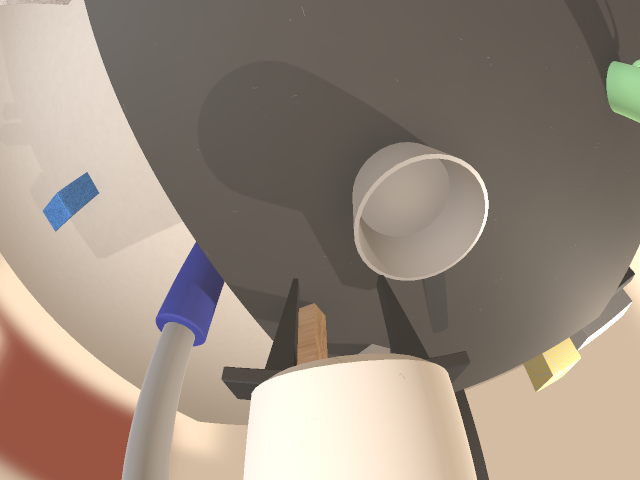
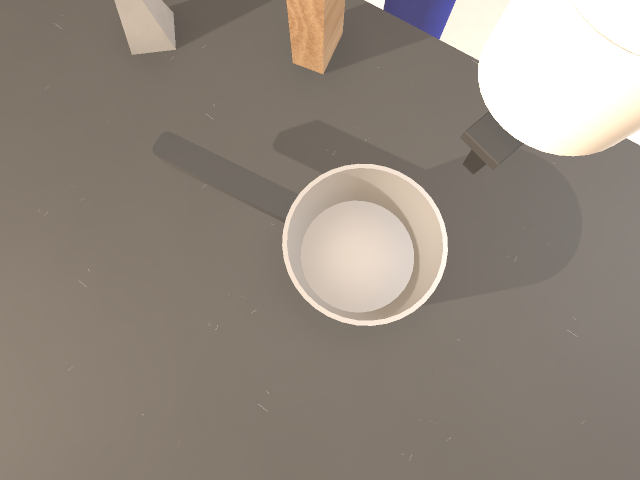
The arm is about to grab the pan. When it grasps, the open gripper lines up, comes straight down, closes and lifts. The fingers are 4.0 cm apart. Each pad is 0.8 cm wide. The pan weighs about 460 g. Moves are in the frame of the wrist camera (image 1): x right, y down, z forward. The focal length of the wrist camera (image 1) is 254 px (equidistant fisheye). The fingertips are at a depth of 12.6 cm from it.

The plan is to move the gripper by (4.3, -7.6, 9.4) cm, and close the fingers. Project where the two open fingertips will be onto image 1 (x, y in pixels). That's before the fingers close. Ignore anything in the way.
(356, 179) and (399, 179)

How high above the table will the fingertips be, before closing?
1.1 cm

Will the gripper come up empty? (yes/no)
yes
